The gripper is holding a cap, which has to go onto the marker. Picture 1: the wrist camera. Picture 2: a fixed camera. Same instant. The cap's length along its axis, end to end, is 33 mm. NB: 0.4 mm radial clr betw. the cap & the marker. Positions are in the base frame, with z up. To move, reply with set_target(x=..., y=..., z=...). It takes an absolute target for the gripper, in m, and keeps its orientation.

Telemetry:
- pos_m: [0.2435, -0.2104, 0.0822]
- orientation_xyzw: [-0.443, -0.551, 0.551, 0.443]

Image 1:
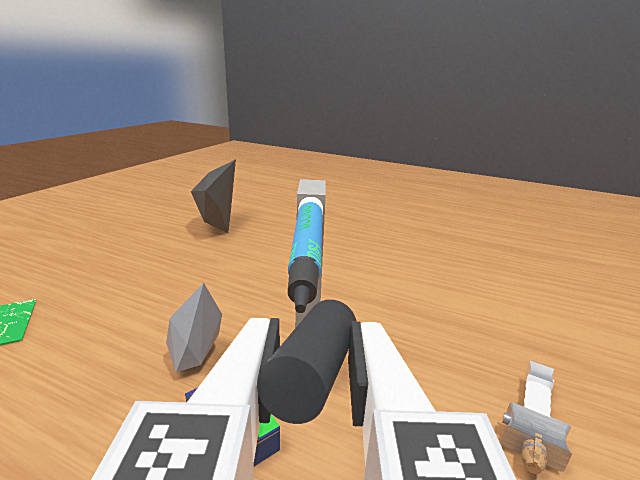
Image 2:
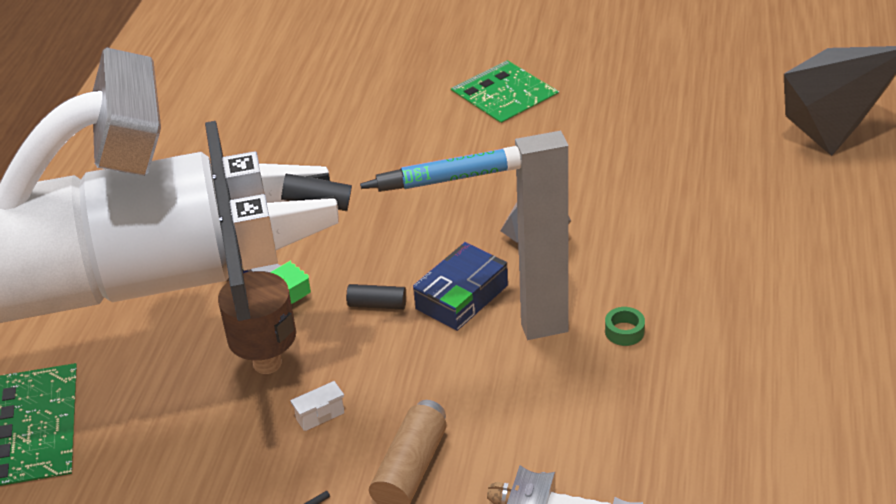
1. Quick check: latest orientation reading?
[-0.443, -0.551, 0.551, 0.443]
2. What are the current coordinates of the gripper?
[0.2435, -0.2104, 0.0822]
